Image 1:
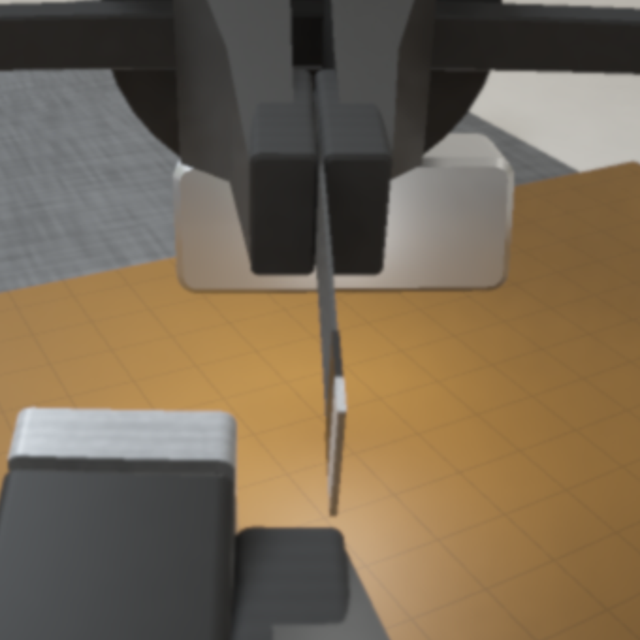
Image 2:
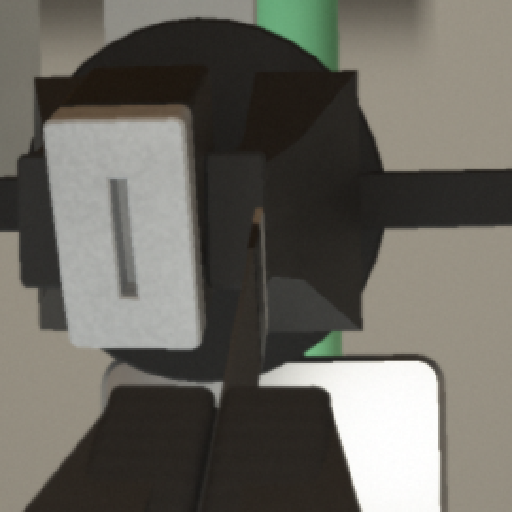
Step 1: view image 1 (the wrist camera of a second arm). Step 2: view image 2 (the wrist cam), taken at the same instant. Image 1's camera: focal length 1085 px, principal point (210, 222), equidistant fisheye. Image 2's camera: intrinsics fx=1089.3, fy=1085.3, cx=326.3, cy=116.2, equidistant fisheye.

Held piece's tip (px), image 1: (337, 466)
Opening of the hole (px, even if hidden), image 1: (139, 531)
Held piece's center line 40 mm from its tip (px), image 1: (318, 203)
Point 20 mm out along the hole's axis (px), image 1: (157, 364)
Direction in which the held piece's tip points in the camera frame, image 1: [-0.04, 0.57, -0.82]
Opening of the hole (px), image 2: (123, 239)
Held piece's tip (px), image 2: (262, 266)
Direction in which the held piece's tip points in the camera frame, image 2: [0.02, -0.30, 0.95]
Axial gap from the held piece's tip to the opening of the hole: 7.4 mm
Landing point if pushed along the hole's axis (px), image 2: (266, 238)
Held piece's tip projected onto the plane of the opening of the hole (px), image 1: (341, 534)
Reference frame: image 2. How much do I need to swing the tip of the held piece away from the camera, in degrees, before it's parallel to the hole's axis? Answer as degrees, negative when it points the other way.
0.0
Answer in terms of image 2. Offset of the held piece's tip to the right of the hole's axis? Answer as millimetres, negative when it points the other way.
15.0
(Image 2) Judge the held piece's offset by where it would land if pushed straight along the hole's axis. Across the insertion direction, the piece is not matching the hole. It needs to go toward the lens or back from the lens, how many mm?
Back from the lens, 5.6 mm.
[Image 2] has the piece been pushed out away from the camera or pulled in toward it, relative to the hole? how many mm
pulled in toward the camera, 5.6 mm
